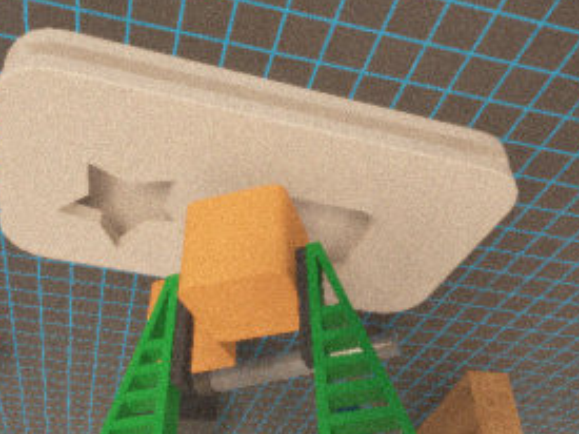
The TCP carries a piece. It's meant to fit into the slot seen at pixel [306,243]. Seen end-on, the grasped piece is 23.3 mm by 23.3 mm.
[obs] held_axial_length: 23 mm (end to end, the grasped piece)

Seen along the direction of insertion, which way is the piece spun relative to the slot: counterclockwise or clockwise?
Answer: It's spun counterclockwise.
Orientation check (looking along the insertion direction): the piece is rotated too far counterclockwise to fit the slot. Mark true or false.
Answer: True
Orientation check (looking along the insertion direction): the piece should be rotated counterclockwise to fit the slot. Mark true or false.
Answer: False
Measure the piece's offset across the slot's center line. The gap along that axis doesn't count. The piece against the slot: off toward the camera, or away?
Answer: toward the camera
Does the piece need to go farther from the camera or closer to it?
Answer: Farther from the camera, by 20.8 mm.
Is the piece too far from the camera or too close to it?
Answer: Too close to the camera, by 20.8 mm.
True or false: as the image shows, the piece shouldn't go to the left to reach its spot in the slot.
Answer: True
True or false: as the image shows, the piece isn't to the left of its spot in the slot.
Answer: False
